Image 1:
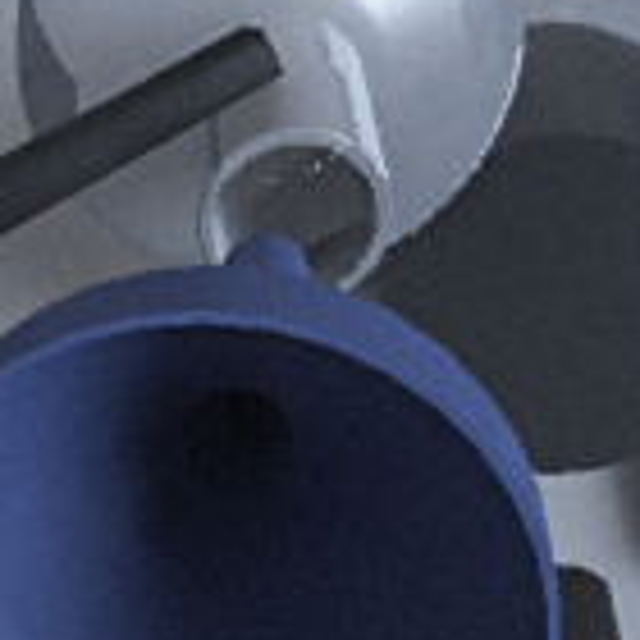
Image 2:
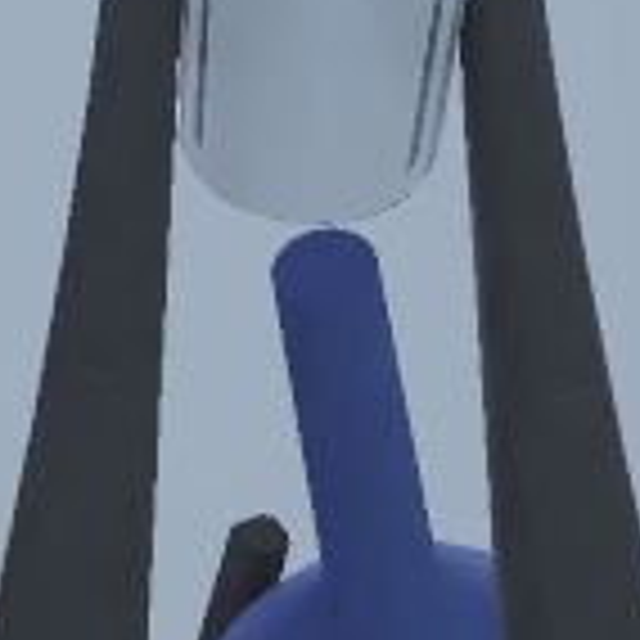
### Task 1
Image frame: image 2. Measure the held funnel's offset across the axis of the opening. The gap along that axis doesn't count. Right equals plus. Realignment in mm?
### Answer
-3 mm
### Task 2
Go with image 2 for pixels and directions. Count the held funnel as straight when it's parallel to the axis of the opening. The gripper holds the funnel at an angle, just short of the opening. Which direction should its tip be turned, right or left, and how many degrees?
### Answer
Right, 12 degrees
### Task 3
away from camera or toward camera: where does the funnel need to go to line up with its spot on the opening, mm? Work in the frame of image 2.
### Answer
away from camera, 3 mm
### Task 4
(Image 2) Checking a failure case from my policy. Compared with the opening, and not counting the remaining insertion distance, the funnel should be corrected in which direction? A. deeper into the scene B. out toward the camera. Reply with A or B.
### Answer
A
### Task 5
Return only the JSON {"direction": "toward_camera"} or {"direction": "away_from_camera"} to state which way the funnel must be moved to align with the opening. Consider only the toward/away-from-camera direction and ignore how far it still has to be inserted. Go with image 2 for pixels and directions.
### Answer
{"direction": "away_from_camera"}
